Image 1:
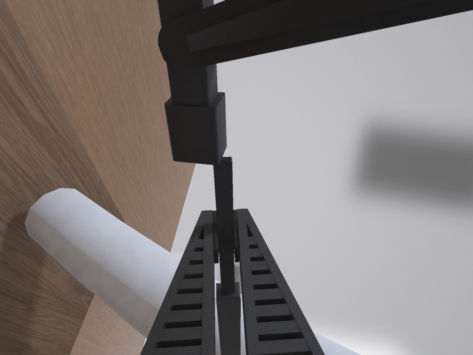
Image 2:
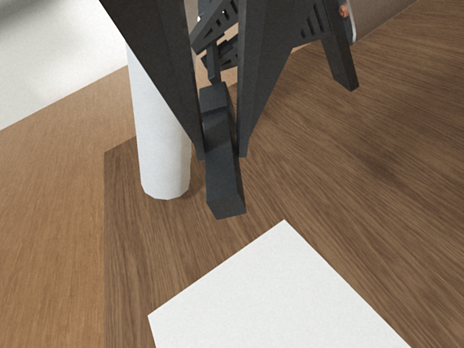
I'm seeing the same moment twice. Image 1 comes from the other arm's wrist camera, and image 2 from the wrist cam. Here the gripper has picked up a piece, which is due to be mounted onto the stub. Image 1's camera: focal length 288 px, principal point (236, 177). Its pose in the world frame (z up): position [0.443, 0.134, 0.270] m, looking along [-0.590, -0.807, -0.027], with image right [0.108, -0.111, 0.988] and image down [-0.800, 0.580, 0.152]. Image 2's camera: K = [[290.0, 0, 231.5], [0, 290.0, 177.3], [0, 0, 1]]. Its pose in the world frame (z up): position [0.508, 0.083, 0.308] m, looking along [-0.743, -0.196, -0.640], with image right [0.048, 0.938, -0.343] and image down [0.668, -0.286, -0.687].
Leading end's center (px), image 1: (200, 153)
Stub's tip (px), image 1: (222, 159)
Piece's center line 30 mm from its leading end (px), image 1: (190, 43)
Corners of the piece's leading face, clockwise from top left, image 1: (185, 142), (227, 146), (219, 166), (172, 161)
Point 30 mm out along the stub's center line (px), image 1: (217, 46)
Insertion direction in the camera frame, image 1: [0.01, 0.81, 0.58]
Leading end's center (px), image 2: (216, 98)
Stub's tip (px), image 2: (215, 82)
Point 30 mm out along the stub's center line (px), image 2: (219, 131)
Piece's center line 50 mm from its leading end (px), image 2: (225, 192)
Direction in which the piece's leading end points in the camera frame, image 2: [-0.09, -0.74, 0.66]
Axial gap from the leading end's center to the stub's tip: 0.1 mm
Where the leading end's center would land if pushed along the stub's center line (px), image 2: (216, 98)
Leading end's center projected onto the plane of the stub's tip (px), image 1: (201, 154)

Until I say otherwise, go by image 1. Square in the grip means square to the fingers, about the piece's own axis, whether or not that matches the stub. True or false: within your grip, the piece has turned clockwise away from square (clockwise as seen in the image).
False

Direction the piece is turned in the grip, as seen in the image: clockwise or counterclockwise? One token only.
counterclockwise

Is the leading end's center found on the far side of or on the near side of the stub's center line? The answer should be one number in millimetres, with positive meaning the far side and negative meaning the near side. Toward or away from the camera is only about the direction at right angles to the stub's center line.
+3.4

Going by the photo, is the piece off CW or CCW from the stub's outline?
It's off 14° CW.

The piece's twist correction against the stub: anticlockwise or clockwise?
The twist correction is anticlockwise.

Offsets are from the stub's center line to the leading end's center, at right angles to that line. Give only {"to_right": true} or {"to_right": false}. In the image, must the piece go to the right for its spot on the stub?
{"to_right": true}

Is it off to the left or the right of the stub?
left

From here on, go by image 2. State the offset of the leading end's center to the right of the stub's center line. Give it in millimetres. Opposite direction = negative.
+0.1
